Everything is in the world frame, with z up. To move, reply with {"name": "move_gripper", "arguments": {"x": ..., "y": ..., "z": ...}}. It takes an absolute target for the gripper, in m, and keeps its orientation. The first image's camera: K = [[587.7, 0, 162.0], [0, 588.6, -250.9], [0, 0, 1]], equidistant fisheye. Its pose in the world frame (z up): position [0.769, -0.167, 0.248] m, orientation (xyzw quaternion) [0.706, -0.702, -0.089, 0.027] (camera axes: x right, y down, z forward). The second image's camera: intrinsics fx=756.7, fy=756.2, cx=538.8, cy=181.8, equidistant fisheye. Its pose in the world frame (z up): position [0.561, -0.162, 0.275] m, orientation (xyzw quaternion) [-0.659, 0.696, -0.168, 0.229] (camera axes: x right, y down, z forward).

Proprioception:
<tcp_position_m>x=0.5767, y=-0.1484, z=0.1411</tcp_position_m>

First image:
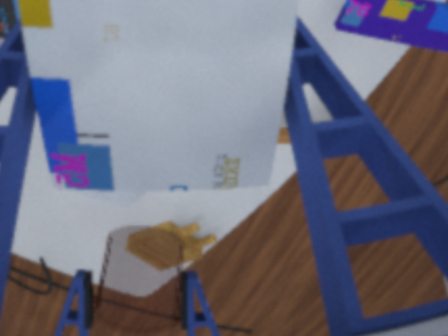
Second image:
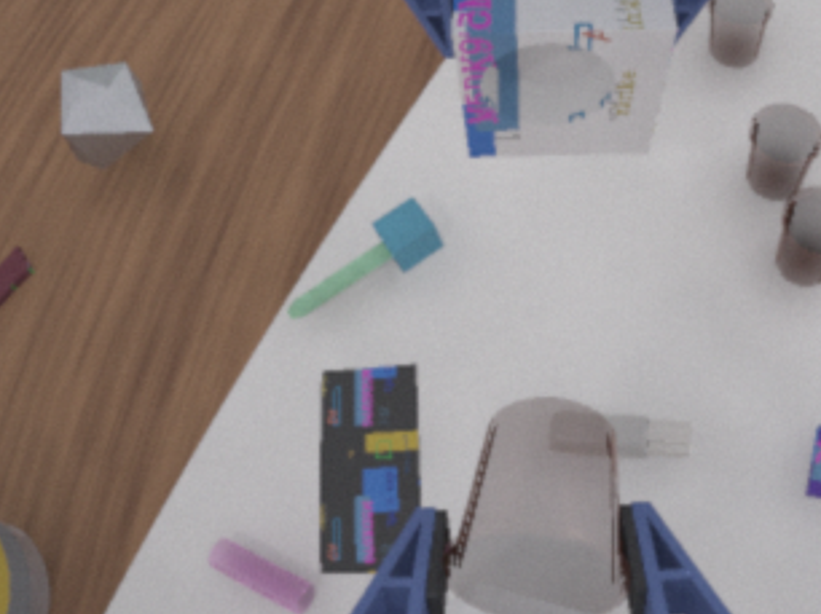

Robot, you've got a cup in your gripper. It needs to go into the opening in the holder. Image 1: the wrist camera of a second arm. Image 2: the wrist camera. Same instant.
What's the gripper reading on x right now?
0.5767 m

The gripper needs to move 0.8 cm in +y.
{"name": "move_gripper", "arguments": {"x": 0.5767, "y": -0.1404, "z": 0.1411}}
